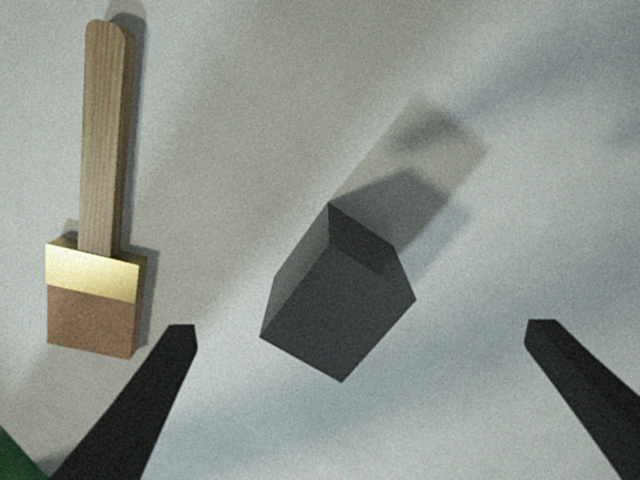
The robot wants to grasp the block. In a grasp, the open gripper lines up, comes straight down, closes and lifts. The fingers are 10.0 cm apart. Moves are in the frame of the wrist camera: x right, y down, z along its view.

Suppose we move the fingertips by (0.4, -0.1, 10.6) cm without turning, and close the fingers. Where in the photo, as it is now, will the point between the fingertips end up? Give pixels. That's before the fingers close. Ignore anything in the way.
(347, 287)

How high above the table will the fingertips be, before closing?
1.7 cm

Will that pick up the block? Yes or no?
Yes

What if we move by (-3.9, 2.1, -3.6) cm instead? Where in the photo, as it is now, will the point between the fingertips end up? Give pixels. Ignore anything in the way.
(191, 476)

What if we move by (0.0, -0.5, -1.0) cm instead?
(363, 324)

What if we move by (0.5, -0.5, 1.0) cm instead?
(372, 310)

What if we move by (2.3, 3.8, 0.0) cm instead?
(434, 457)

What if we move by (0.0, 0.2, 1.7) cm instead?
(355, 327)

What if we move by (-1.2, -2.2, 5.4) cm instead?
(320, 254)
